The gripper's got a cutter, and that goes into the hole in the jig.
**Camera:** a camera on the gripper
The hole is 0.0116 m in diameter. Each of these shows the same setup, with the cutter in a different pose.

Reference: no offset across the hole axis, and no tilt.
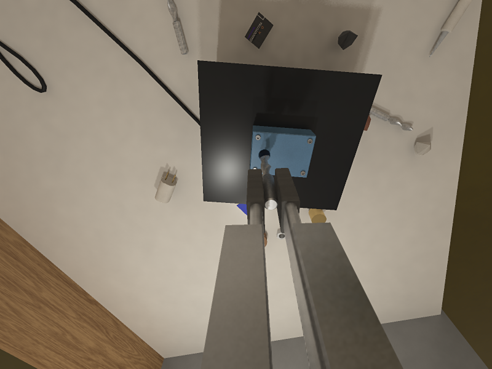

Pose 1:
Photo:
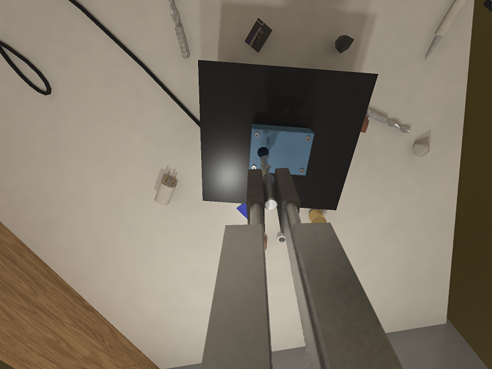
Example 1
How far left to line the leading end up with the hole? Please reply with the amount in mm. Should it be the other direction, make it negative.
1
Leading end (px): (264, 157)
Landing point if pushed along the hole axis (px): (264, 154)
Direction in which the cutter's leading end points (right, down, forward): [0.02, -0.48, 0.88]

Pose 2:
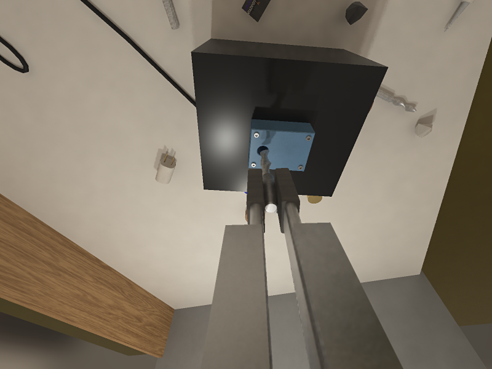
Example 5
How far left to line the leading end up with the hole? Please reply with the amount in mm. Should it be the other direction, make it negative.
2
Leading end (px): (264, 152)
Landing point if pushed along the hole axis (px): (264, 147)
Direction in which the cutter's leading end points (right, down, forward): [0.01, -0.57, 0.82]

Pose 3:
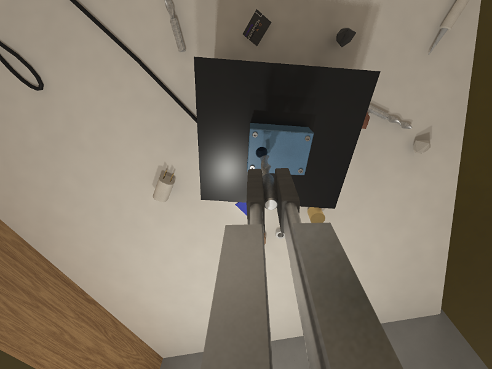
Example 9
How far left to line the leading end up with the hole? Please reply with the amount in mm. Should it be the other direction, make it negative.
2
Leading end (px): (264, 157)
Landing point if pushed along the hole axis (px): (264, 155)
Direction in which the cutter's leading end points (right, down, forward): [0.02, -0.48, 0.88]

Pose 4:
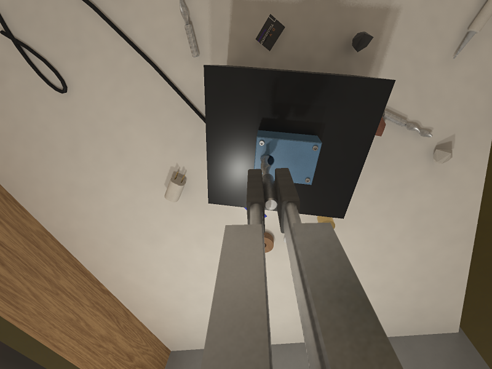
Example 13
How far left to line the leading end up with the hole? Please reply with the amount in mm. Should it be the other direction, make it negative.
-4
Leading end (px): (264, 157)
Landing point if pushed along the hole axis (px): (264, 156)
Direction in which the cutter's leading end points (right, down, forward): [0.02, -0.48, 0.88]

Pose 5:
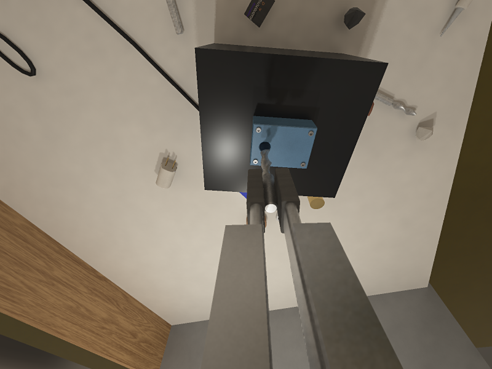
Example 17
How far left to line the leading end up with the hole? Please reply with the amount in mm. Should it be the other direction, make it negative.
0
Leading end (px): (265, 151)
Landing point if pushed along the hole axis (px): (264, 146)
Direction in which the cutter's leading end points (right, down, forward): [0.02, -0.58, 0.81]
